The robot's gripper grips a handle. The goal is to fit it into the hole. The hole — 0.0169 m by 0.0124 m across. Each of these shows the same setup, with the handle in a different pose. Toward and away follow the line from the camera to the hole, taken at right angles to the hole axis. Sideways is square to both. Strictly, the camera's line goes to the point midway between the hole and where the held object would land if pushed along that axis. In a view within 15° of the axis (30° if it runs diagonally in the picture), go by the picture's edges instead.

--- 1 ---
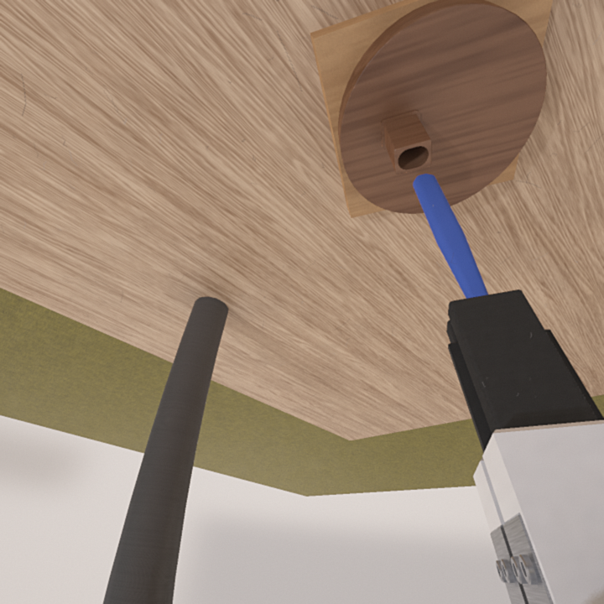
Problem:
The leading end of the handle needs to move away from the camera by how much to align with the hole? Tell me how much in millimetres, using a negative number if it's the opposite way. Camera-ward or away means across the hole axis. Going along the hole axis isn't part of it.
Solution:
0.0

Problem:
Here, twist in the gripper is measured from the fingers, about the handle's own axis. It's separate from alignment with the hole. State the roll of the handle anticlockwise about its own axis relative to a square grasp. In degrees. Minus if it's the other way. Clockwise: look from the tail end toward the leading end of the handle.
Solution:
0

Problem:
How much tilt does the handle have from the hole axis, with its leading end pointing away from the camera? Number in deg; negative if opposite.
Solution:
0
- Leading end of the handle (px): (422, 177)
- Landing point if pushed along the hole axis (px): (413, 158)
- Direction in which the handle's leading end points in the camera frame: [0.00, -0.76, 0.65]

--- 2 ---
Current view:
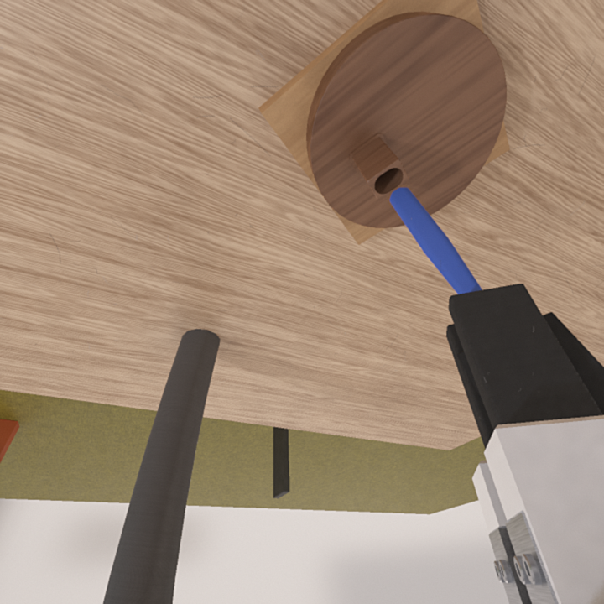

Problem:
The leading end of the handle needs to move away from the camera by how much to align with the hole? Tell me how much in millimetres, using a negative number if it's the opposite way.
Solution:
-1.7

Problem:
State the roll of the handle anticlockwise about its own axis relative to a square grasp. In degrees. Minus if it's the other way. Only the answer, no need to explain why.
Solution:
19

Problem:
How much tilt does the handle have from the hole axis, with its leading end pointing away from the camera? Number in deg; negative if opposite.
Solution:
0
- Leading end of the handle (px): (397, 192)
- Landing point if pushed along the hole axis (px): (390, 183)
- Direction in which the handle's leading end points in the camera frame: [-0.13, -0.69, 0.71]

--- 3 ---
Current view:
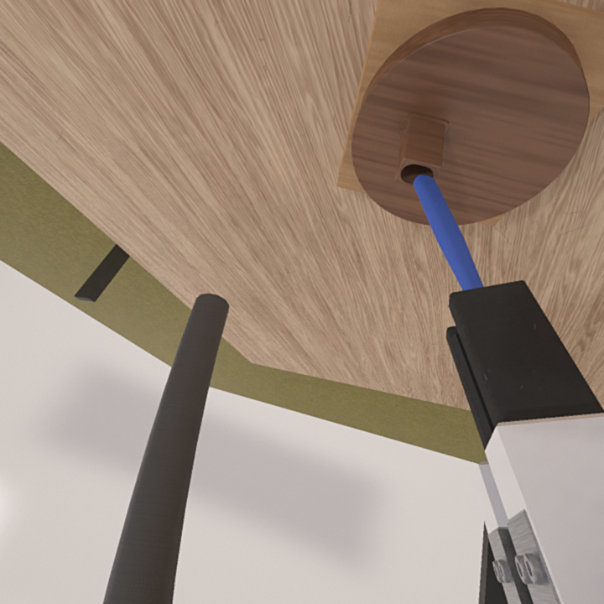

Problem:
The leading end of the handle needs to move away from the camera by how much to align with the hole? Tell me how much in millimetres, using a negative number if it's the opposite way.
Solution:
-0.6

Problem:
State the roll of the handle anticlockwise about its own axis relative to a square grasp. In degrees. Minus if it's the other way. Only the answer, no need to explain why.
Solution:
-25

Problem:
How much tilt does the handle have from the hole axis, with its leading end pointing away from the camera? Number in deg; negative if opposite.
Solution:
9
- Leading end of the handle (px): (422, 178)
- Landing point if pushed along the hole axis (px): (422, 176)
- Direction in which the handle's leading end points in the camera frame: [0.00, -0.76, 0.65]
